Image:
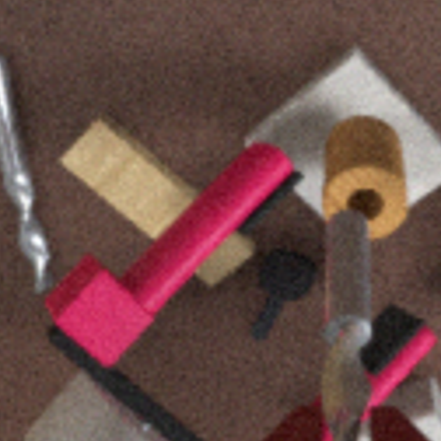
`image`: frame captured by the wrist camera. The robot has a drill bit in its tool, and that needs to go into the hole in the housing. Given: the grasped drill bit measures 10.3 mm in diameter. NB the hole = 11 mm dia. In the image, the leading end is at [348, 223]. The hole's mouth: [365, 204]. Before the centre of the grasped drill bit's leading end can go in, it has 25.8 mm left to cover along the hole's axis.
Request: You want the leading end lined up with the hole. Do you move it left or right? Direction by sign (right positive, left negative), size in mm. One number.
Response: 4.7

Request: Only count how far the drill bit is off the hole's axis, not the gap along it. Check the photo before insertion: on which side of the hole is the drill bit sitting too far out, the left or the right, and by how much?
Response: The left, 4.7 mm

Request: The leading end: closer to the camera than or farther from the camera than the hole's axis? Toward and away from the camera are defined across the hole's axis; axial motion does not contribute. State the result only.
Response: Closer

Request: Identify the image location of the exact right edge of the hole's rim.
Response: [384, 204]

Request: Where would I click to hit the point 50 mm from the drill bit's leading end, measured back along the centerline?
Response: [347, 360]

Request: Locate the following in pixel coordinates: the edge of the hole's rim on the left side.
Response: [346, 205]

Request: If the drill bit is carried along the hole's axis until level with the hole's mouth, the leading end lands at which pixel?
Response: [348, 175]

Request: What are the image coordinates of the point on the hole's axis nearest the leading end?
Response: [366, 254]
